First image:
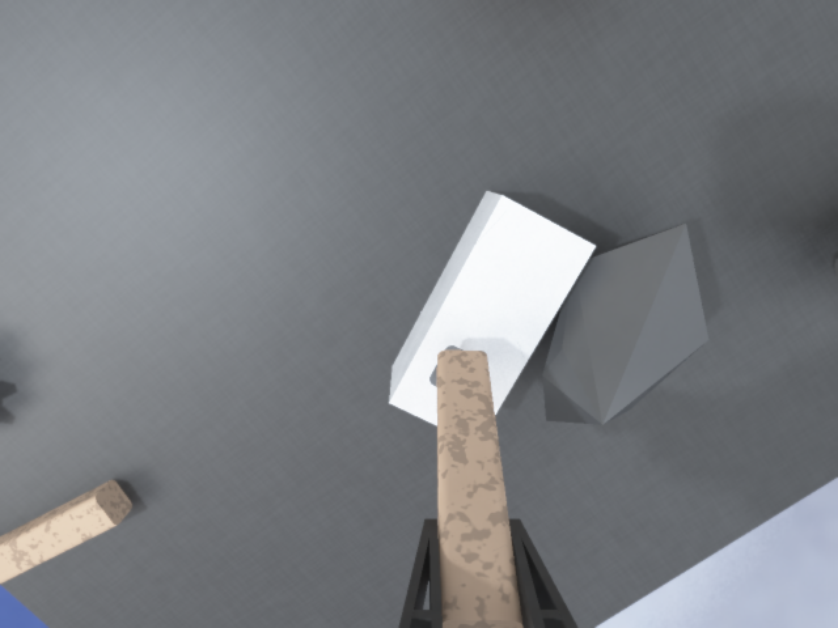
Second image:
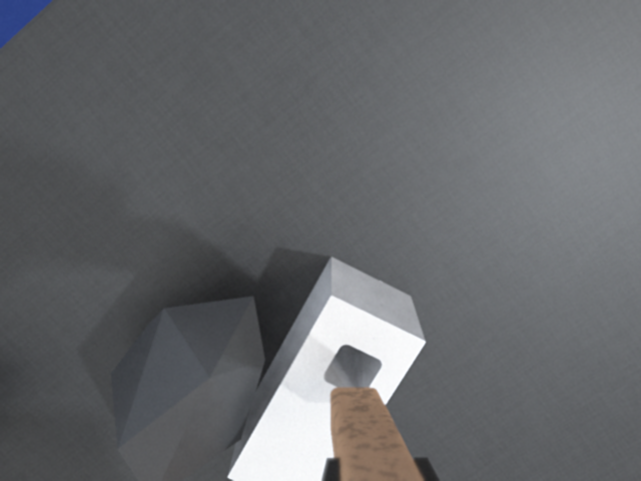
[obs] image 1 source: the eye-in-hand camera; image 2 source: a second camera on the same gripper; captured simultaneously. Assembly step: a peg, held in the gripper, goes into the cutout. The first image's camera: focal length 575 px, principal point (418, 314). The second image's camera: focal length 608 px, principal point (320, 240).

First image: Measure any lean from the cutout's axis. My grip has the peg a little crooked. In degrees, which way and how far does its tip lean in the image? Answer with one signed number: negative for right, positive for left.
-6°
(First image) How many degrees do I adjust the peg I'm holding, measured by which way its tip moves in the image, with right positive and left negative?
-6°
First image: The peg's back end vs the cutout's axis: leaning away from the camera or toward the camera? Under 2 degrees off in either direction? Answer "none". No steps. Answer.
away
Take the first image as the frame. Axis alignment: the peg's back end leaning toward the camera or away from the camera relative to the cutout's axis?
away
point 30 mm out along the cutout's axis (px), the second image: (356, 426)
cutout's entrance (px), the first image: (458, 372)
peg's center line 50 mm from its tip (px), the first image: (470, 507)
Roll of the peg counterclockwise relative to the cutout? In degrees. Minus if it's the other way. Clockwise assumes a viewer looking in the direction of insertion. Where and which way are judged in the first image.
28
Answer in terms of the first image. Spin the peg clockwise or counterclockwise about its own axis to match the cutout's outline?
clockwise
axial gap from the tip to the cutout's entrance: 14 mm
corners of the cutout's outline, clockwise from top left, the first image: (448, 342), (489, 363), (467, 402), (426, 382)
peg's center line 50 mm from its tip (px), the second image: (371, 470)
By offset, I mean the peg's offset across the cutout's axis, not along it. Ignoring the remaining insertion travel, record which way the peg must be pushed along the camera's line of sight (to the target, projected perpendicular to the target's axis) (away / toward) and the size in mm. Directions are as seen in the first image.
Away, 6 mm
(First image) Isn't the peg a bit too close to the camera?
Yes
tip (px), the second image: (354, 412)
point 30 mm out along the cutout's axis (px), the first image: (466, 410)
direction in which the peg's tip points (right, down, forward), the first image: [0.02, -0.55, 0.84]
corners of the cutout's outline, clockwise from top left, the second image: (342, 341), (385, 361), (362, 398), (320, 379)
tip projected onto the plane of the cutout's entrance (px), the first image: (457, 355)
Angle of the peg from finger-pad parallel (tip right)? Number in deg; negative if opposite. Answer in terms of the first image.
1
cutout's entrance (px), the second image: (352, 370)
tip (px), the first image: (461, 370)
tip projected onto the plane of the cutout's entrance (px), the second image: (353, 387)
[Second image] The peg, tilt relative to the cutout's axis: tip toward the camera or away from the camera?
away
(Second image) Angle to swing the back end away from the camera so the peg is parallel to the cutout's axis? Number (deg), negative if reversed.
19
